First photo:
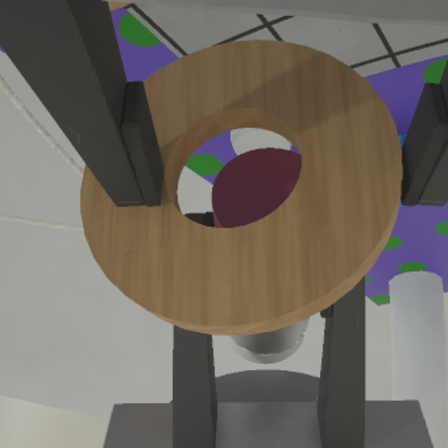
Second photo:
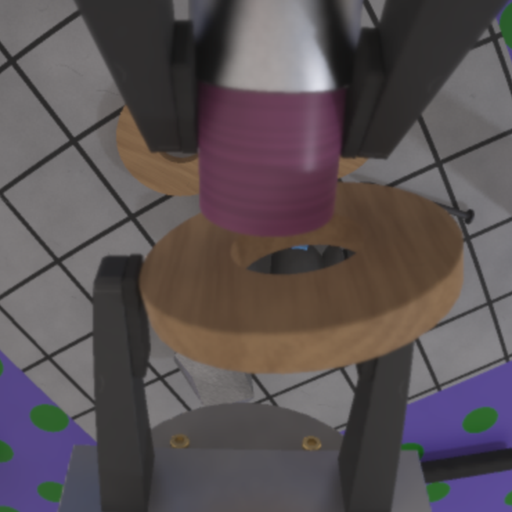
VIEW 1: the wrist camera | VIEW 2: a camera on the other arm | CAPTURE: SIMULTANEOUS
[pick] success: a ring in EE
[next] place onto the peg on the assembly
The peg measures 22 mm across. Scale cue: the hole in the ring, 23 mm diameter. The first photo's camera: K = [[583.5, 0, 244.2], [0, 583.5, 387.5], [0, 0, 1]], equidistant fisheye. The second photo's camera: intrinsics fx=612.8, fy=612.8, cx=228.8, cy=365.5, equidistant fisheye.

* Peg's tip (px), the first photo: [271, 195]
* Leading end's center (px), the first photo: [240, 182]
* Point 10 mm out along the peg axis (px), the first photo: [272, 164]
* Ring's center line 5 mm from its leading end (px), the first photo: [233, 169]
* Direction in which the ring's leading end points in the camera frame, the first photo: [0.22, 0.14, 0.97]
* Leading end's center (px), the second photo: [298, 240]
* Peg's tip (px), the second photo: [266, 204]
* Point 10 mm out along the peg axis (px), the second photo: [264, 256]
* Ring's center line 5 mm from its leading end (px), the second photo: [302, 266]
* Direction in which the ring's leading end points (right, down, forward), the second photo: [-0.19, -0.79, -0.58]
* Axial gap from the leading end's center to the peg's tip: 6.1 mm
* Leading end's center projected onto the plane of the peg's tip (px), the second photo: [300, 208]
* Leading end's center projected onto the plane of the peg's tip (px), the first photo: [241, 200]
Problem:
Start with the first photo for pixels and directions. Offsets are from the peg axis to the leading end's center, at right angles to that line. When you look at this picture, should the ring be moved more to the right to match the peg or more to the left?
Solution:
right
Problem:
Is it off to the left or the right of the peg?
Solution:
left
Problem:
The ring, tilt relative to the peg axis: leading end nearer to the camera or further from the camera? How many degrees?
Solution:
5 deg further
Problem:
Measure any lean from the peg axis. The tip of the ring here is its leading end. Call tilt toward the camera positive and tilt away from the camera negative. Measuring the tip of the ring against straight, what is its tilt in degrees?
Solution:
-5°
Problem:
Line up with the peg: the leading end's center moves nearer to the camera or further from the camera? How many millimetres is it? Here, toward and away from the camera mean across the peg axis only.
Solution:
1.3 mm further
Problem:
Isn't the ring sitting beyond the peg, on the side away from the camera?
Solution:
No
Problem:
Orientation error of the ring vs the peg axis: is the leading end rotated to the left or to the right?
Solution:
Right
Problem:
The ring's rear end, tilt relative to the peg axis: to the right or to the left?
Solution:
Left
